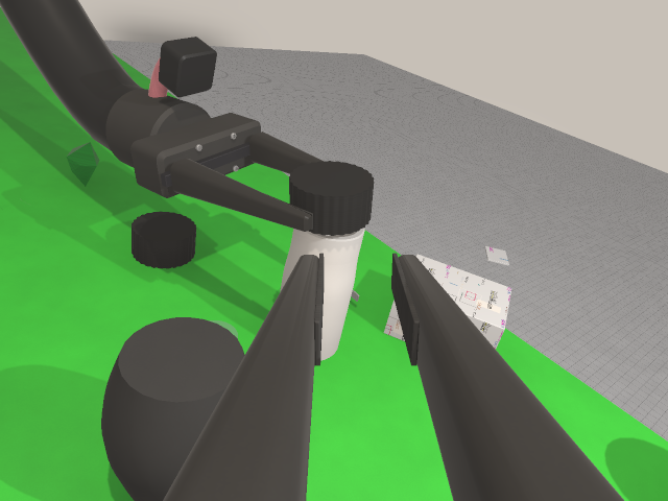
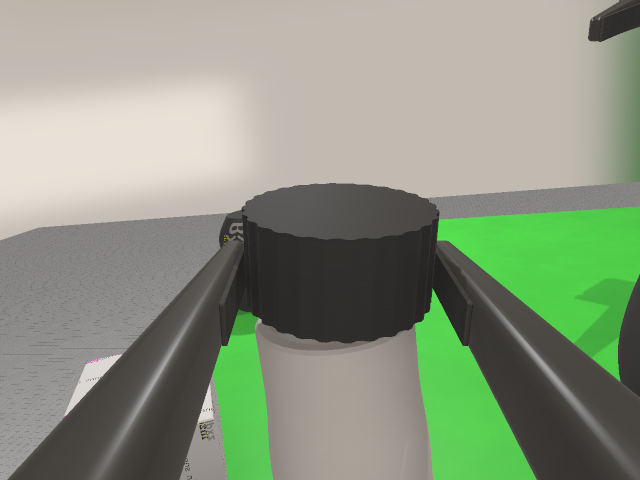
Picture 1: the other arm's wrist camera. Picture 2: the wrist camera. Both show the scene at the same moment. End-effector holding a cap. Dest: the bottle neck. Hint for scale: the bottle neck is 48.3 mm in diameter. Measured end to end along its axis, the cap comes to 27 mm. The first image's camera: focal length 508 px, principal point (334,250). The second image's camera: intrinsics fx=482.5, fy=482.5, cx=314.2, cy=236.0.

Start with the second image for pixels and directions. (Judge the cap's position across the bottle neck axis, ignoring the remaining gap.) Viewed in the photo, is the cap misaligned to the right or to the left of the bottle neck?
Right
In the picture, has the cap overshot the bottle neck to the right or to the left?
It has overshot to the right.
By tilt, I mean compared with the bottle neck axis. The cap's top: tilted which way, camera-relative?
Toward the camera.
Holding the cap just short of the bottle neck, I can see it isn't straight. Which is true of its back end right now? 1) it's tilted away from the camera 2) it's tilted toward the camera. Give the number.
2
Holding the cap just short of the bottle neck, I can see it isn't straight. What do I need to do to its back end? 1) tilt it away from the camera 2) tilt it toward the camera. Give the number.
1
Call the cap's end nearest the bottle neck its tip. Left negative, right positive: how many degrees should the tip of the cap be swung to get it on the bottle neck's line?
7°
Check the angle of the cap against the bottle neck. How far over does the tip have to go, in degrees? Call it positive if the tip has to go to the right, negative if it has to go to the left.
+7°
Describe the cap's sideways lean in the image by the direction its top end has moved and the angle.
Right, 7°
